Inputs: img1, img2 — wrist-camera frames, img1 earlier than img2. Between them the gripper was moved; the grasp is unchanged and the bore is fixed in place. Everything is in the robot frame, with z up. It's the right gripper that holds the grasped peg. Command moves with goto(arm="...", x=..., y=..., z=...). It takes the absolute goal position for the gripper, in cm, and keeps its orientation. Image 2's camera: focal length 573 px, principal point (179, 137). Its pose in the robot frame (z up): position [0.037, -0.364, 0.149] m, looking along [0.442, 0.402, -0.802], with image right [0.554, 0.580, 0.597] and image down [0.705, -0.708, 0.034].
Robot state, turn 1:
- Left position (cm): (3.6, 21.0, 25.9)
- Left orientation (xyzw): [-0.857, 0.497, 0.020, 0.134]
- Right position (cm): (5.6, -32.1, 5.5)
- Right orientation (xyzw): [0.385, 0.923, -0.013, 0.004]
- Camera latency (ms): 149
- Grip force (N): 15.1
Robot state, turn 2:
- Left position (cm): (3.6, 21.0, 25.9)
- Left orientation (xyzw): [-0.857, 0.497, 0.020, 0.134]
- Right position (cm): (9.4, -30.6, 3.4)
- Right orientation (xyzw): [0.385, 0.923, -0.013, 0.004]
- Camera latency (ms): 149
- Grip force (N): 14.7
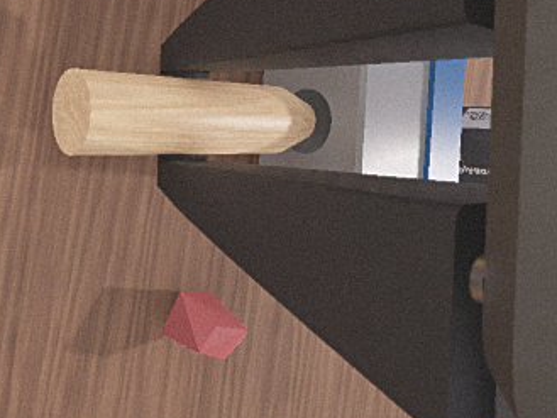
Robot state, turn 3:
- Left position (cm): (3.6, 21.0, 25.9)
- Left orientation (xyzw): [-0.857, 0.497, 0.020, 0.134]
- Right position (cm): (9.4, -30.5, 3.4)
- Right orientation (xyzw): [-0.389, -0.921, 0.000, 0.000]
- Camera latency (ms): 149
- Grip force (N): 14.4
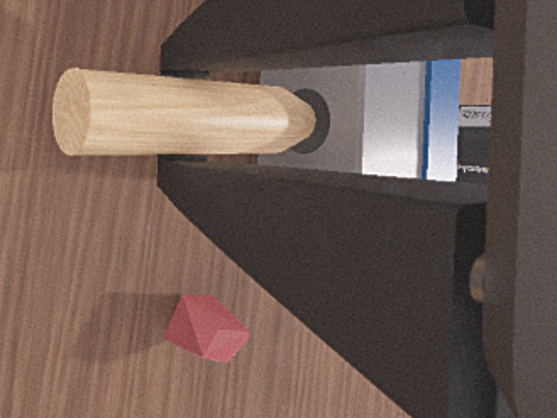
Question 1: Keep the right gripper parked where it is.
goto(arm="right", x=9.4, y=-30.5, z=3.4)
